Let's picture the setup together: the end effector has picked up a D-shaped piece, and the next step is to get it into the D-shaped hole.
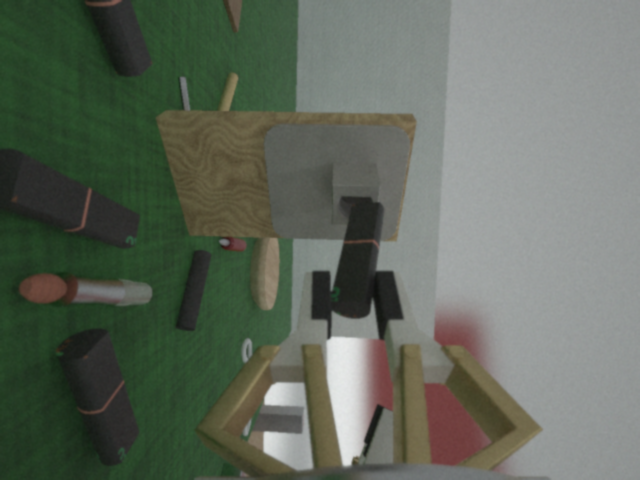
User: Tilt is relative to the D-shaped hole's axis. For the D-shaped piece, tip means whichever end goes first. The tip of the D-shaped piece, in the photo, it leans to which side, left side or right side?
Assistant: right
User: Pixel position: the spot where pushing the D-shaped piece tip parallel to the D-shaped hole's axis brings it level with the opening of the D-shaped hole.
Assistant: [367, 206]
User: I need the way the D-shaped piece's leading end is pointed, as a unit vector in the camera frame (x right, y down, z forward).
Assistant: [0.22, -0.73, 0.64]
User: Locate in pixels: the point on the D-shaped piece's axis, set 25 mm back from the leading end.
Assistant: [361, 246]
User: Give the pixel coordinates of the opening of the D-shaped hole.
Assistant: [355, 206]
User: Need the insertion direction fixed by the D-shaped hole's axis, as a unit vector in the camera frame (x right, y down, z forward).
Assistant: [0.05, -0.59, 0.80]
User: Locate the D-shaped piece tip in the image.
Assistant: [367, 210]
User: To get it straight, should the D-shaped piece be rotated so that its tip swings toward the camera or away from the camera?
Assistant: Away from the camera
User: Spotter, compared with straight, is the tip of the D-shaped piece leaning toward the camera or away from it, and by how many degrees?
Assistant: Toward the camera, 11°
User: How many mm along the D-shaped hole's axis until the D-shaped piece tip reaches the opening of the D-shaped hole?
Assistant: 4 mm
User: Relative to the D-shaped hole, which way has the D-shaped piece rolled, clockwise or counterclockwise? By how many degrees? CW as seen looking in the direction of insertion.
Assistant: 17 deg counterclockwise
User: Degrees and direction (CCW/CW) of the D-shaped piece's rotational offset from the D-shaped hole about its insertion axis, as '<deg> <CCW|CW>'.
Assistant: 17 CCW
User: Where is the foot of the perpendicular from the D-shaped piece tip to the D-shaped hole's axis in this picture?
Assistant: [355, 210]
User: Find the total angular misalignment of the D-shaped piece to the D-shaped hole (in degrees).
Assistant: 15
